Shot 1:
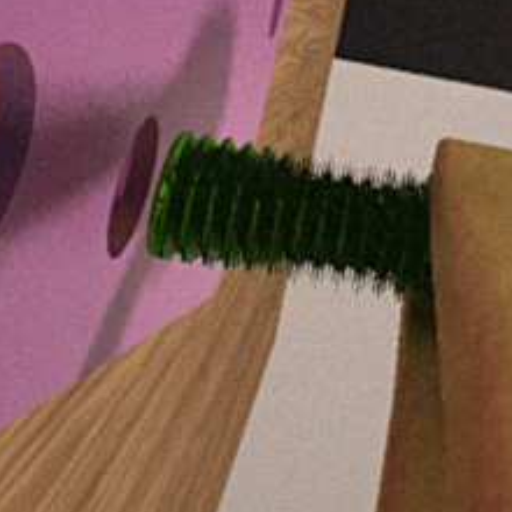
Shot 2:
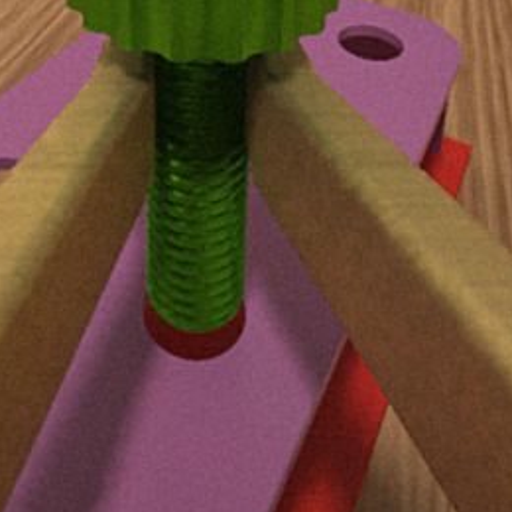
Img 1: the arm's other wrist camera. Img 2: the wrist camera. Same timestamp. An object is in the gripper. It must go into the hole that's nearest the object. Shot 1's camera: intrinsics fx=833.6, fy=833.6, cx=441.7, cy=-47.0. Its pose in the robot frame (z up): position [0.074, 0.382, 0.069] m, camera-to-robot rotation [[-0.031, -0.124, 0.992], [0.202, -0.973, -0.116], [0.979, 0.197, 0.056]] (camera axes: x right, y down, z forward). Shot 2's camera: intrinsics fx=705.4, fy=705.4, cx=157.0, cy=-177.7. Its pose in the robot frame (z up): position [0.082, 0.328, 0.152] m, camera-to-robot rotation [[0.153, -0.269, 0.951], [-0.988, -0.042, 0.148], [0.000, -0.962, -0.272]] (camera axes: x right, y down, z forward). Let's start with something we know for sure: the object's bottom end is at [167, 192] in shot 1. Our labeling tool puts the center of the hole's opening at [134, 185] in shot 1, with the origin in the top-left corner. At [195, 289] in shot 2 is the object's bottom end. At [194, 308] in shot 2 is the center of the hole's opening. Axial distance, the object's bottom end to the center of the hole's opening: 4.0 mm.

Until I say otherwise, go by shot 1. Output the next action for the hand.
It's lined up and straight, so slide it straight in.

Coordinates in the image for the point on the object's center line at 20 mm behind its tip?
[329, 221]

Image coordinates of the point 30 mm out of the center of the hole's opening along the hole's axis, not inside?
[376, 229]

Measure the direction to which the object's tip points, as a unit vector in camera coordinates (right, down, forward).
[-0.98, -0.19, -0.05]

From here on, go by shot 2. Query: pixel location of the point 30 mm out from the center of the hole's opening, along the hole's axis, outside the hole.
[196, 157]

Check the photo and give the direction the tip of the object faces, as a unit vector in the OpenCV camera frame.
[0.00, 0.96, 0.27]

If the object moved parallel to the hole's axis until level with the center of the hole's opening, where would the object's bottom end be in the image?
[194, 308]

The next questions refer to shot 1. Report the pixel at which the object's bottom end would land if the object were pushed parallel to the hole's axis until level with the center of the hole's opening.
[135, 186]

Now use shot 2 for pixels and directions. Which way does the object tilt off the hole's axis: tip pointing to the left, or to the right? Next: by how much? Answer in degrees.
0°
